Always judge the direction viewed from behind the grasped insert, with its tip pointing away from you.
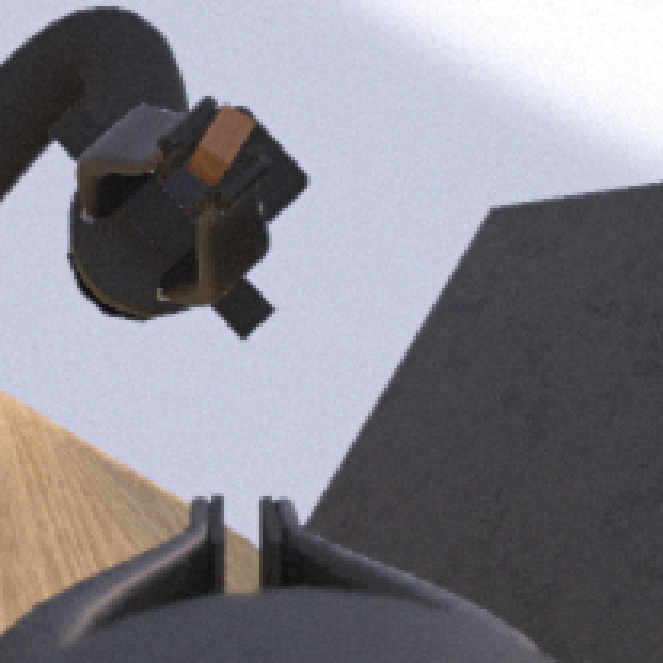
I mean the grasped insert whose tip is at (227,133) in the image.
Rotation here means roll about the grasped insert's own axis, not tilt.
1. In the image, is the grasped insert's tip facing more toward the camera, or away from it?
toward
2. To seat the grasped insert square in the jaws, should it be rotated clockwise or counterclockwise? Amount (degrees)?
counterclockwise, 15°
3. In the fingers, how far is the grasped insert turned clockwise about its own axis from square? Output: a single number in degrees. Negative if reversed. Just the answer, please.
+15
